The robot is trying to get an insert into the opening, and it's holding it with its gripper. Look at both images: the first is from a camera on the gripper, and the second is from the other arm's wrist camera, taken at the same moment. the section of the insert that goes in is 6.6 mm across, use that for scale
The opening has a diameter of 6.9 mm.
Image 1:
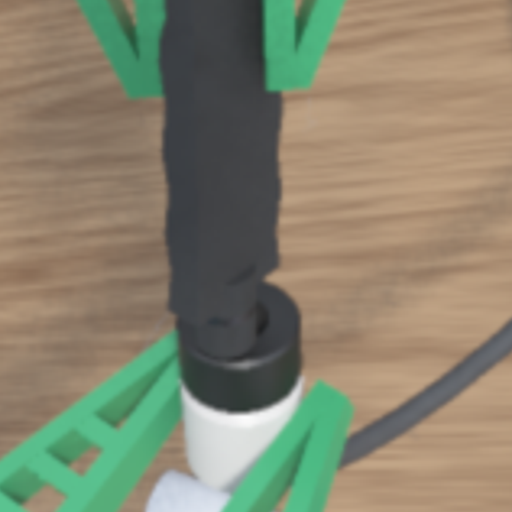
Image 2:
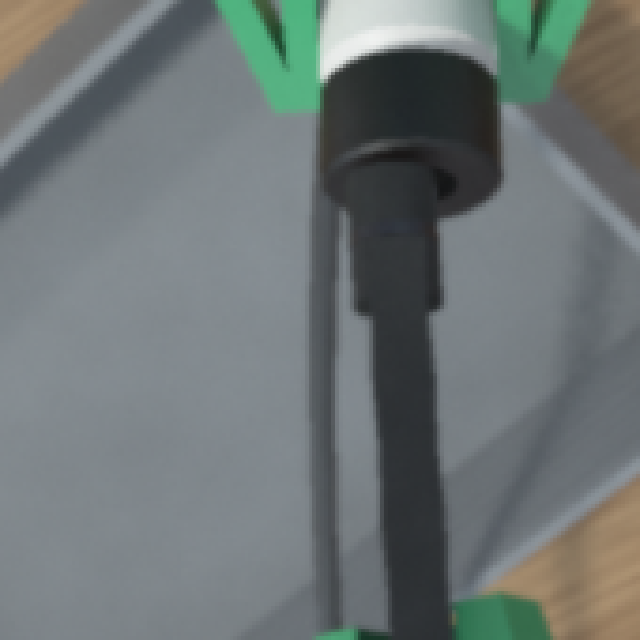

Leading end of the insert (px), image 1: [225, 338]
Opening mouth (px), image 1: [238, 318]
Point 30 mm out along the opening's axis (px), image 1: [227, 102]
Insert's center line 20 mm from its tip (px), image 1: [224, 186]
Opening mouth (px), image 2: [412, 185]
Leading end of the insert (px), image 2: [389, 177]
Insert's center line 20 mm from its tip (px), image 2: [407, 442]
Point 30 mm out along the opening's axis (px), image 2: [426, 573]
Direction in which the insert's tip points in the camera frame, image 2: [-0.06, -0.95, 0.32]
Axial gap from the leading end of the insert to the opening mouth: 1.2 mm
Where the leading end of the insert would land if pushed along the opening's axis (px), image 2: [389, 162]
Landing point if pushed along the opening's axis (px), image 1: [225, 346]
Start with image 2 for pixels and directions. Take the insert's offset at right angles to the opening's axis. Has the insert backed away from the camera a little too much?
No
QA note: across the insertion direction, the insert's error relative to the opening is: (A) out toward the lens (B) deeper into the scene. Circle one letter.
A
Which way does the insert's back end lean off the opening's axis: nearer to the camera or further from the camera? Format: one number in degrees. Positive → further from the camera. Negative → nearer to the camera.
+5
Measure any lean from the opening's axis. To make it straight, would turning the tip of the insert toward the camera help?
No
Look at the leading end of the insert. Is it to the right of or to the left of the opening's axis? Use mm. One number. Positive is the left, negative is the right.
+1.7
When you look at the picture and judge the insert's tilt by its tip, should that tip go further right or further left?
The tip should go further right.
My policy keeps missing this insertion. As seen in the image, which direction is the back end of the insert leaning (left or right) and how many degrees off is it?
Right, 2 degrees
